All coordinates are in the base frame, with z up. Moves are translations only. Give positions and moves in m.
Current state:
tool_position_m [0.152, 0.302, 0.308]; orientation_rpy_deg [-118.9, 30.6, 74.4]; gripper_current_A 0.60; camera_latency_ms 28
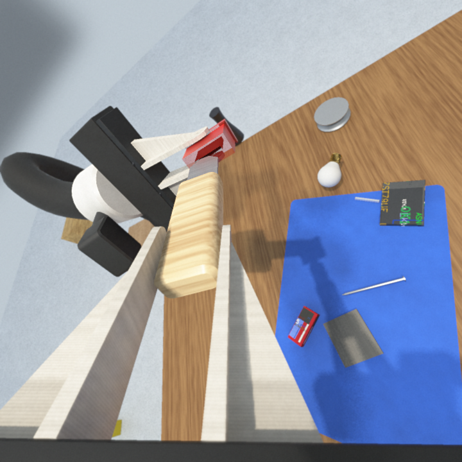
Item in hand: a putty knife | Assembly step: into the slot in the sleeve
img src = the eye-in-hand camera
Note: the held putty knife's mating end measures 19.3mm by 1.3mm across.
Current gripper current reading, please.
0.60 A
